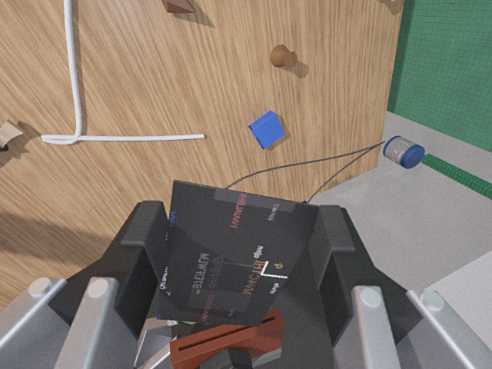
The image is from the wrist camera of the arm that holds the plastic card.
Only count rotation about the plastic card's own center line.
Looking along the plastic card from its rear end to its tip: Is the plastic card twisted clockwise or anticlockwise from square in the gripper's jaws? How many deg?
Anticlockwise, 5°
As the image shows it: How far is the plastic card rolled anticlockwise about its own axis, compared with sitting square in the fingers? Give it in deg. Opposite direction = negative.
5
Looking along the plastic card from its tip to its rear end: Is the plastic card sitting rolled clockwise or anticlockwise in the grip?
Clockwise
